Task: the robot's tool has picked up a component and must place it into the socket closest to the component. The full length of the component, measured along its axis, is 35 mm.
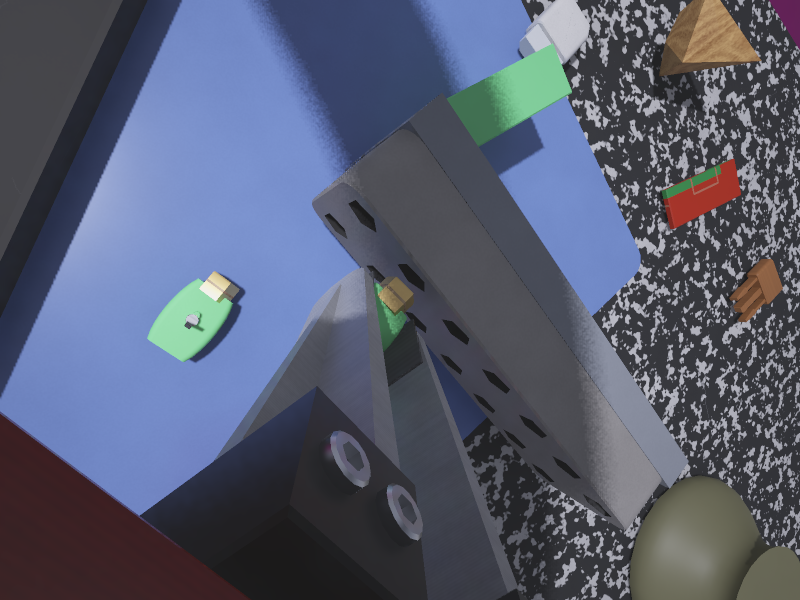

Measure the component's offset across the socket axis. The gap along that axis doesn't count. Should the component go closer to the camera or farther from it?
Farther

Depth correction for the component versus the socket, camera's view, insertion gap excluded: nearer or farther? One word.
farther

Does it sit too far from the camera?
No.
